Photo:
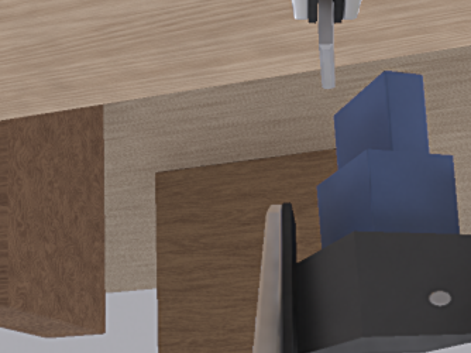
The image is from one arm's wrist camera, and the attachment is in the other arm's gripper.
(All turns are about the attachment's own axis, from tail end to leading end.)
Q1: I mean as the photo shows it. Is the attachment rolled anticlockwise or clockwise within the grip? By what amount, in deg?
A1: 27° clockwise
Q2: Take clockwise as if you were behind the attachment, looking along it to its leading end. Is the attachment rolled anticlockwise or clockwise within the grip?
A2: clockwise
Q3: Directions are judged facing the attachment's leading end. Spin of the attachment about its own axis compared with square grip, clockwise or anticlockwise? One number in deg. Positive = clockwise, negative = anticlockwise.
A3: -27
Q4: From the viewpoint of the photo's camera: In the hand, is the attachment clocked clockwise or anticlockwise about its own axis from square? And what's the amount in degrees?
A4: 27° clockwise
